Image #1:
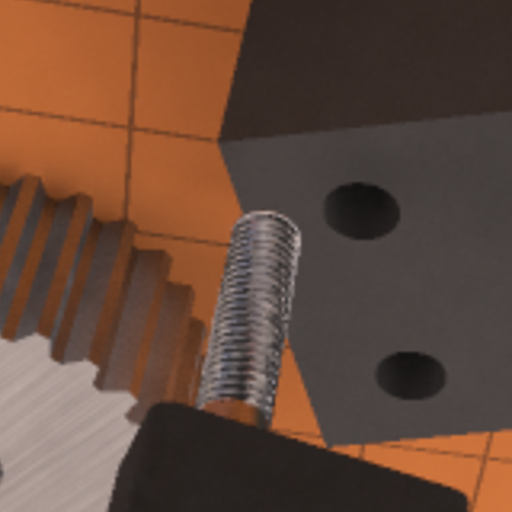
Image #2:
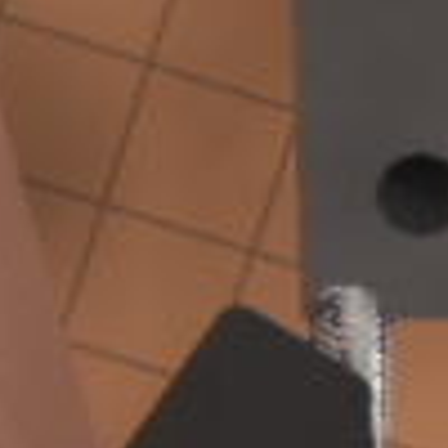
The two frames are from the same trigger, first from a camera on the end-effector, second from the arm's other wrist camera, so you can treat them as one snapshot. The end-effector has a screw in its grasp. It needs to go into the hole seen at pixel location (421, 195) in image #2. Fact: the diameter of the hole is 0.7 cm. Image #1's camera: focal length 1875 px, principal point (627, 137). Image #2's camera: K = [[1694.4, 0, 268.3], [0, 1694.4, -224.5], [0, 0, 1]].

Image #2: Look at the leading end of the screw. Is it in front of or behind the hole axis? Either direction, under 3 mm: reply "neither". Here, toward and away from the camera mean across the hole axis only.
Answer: behind

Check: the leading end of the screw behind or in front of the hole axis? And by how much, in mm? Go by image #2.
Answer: behind, 5.8 mm

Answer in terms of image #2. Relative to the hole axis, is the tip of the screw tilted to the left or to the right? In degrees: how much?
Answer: right, 1.7°
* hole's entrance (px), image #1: (361, 211)
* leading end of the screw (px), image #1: (266, 234)
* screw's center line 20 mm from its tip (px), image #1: (234, 408)
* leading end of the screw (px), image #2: (347, 320)
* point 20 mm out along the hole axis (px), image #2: (435, 326)
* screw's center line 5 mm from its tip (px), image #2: (345, 355)
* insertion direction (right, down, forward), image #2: [0.04, -0.20, 0.98]
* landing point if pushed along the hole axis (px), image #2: (346, 266)
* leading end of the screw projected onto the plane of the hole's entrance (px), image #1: (279, 169)

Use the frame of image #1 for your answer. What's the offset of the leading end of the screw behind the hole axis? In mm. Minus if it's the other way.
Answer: -3.5
